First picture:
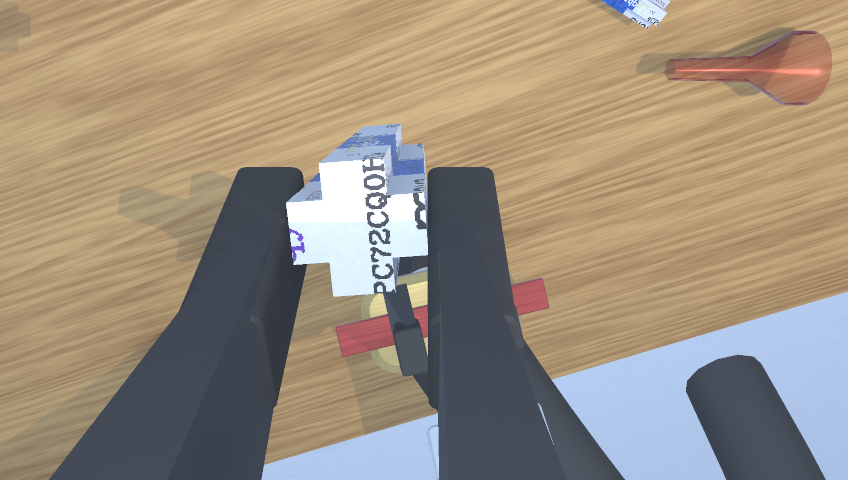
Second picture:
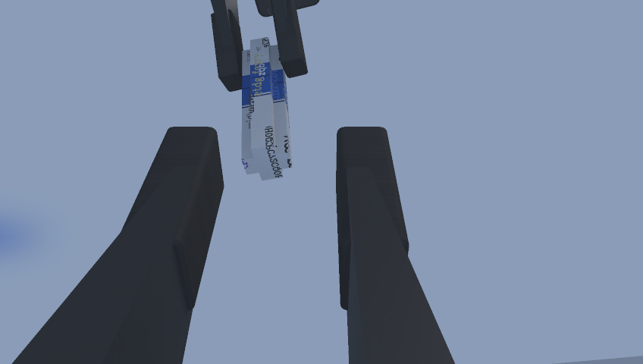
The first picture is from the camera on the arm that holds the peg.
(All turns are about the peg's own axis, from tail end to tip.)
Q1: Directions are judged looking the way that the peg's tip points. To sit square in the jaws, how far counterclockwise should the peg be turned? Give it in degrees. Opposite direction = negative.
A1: -4
